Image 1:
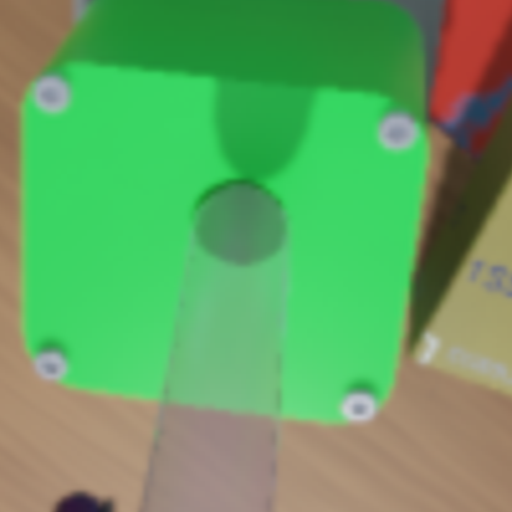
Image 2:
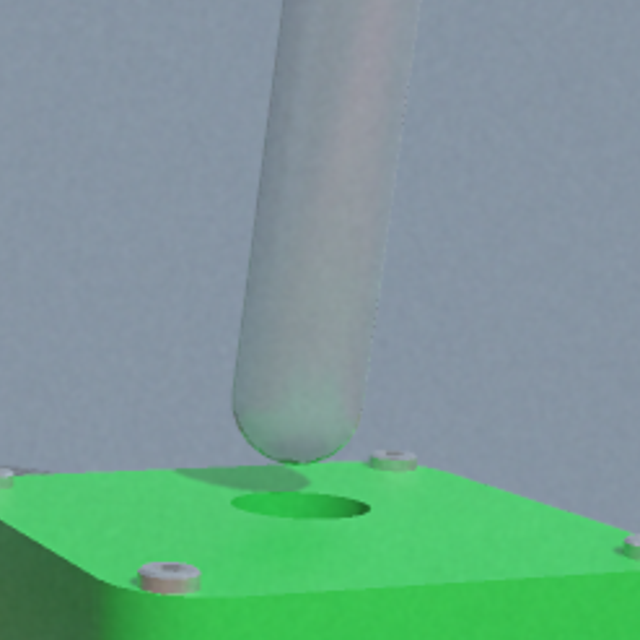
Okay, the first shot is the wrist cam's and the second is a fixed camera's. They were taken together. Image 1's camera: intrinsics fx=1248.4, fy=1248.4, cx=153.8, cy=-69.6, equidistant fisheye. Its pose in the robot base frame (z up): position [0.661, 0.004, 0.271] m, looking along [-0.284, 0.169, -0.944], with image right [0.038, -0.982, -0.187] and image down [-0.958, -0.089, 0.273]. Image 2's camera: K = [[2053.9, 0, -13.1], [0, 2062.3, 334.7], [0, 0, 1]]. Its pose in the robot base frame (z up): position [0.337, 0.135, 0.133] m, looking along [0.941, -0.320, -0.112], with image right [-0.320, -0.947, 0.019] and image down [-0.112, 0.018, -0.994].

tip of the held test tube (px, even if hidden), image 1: (244, 209)
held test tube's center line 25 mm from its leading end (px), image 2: (316, 260)
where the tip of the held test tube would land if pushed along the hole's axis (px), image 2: (287, 496)
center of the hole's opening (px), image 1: (239, 223)
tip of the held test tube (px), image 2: (288, 461)
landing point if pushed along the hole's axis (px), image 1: (247, 197)

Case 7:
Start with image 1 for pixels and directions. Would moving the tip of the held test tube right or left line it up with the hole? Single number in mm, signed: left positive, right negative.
0.1

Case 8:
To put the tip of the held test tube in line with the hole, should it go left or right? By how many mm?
left, 0.1 mm
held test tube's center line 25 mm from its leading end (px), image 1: (233, 302)
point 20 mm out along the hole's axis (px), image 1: (223, 284)

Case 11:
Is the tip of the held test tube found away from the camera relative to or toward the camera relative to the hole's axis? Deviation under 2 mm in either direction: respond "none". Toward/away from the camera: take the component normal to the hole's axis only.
toward

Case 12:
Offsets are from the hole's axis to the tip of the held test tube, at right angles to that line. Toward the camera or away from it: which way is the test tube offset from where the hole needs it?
Toward
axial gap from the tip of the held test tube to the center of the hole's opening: 4.3 mm
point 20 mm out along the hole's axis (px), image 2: (306, 339)
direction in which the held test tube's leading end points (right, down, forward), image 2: [-0.11, 0.98, 0.17]
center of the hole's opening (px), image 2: (300, 505)

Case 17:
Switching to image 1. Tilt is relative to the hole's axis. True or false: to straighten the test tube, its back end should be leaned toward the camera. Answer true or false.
true

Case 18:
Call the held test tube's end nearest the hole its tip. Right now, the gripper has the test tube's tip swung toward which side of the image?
Left

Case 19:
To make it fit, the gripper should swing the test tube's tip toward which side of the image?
Right
